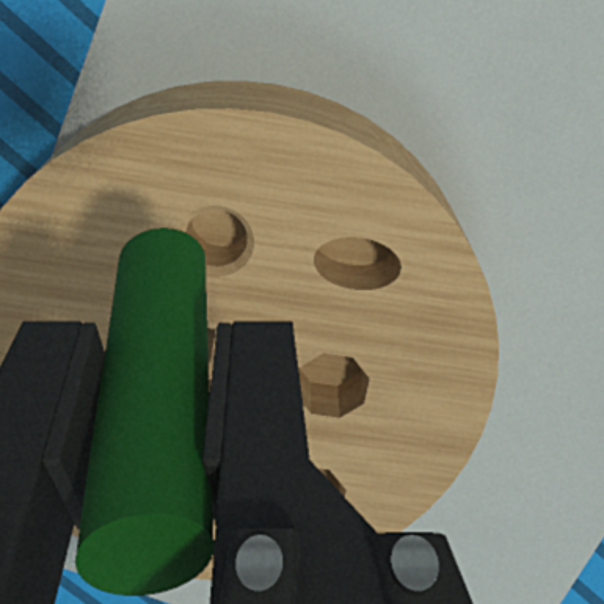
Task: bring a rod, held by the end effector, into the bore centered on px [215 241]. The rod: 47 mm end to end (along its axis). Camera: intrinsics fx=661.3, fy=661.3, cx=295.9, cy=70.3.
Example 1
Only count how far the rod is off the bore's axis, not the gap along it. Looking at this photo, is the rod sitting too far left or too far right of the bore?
It's sitting too far left.

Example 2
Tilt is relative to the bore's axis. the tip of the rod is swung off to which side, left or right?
left

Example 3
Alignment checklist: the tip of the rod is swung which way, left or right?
left

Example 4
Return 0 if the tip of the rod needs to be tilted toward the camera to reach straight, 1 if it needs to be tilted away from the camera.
1

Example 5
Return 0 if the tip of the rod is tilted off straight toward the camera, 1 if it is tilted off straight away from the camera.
0

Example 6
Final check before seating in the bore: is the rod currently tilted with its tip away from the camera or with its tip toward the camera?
It is tilted with its tip 9° toward the camera.

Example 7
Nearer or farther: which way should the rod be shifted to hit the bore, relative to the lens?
Farther
